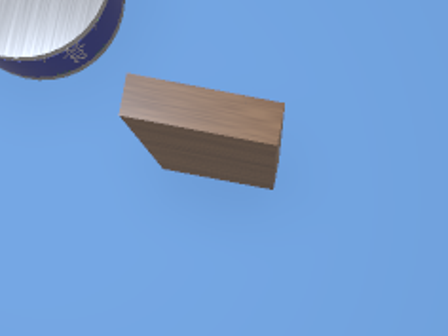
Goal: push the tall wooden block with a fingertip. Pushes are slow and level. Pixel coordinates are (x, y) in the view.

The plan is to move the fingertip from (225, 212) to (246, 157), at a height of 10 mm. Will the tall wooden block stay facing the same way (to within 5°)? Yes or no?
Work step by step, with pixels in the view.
In the view, it goes mostly up.
The center of mass is at (213, 142). Projected to the push's height, it's at (219, 161).
The push's line passes right of the center of mass.
Pushing up, right of the center of mass, turns it counterclockwise.
Answer: No
